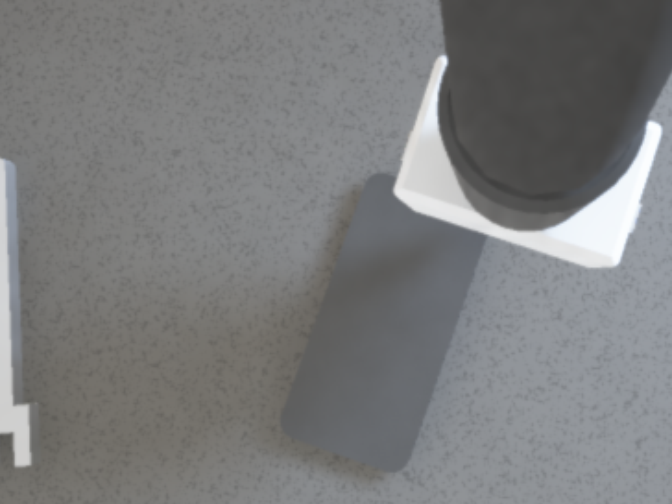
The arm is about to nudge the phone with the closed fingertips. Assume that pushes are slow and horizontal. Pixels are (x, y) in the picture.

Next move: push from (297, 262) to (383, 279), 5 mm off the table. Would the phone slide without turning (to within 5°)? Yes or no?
No
